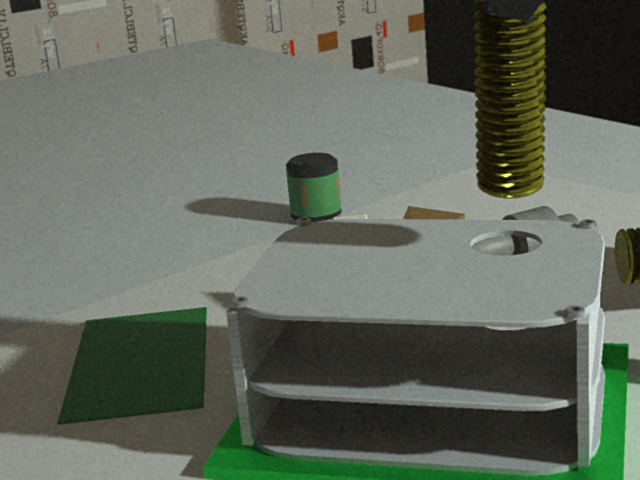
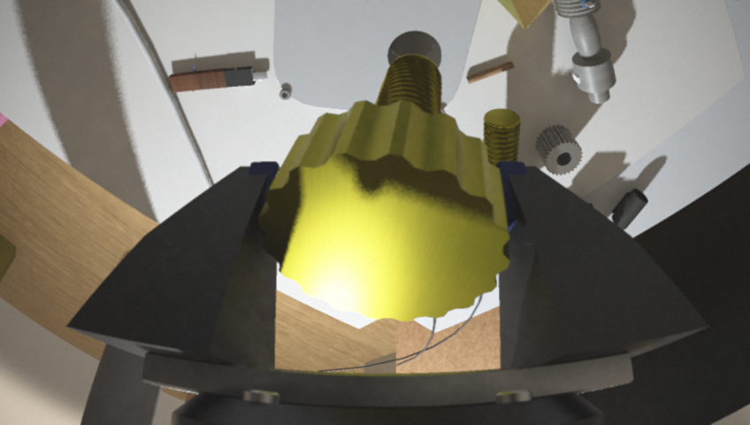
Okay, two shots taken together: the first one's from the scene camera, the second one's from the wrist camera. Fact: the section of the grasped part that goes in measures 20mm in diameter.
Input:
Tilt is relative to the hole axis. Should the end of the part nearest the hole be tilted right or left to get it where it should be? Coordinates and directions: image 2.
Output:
left
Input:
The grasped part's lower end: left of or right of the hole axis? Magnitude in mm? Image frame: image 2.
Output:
Left, 2 mm
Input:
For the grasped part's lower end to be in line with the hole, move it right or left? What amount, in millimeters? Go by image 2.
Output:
Right, 2 mm
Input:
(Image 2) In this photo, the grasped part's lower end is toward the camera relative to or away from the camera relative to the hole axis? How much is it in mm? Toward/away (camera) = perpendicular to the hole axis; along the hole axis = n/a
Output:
Away, 1 mm
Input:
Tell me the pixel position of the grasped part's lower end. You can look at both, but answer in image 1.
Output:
(510, 184)
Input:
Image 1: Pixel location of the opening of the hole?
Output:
(506, 242)
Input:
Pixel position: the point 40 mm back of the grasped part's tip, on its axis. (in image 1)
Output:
(509, 54)
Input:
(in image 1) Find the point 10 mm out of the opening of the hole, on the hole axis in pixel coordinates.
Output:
(505, 211)
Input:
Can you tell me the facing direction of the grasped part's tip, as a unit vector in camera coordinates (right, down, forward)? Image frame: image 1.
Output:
[0.08, 0.88, 0.47]
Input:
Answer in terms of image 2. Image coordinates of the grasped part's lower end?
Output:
(413, 78)
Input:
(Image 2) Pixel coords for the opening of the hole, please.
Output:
(414, 56)
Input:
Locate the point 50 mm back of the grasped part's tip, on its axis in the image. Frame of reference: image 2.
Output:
(397, 164)
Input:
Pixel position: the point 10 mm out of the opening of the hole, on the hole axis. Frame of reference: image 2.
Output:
(416, 65)
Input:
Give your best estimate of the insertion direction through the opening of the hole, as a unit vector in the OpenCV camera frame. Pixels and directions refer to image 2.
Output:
[0.00, -0.68, 0.73]
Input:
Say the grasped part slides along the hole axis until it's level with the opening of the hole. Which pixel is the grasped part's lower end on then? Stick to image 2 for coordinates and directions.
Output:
(410, 60)
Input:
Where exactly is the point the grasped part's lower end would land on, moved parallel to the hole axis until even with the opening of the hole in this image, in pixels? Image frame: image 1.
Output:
(512, 244)
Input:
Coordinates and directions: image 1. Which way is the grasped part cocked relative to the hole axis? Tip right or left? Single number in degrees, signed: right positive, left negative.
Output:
-1
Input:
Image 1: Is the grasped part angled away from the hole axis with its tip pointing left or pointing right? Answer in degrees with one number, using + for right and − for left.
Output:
-1
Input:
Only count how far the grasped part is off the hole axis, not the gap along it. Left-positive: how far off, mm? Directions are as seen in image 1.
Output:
-2 mm
